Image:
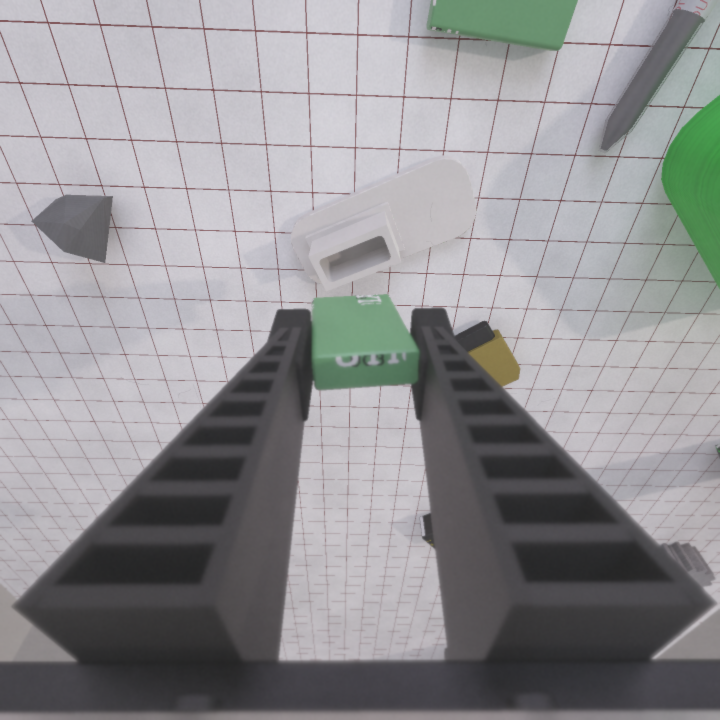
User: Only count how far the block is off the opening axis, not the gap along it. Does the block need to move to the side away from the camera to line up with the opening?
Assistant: No
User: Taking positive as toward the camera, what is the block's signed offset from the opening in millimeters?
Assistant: -4 mm
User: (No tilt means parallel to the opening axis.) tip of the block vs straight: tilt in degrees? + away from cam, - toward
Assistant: +10°
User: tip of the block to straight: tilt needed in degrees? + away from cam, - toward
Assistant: -10°
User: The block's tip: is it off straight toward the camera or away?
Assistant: Away, by 10°.
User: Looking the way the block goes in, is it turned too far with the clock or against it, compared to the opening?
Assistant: With it
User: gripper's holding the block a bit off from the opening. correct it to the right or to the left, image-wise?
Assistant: to the right
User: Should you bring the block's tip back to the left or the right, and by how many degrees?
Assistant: The right, 6°
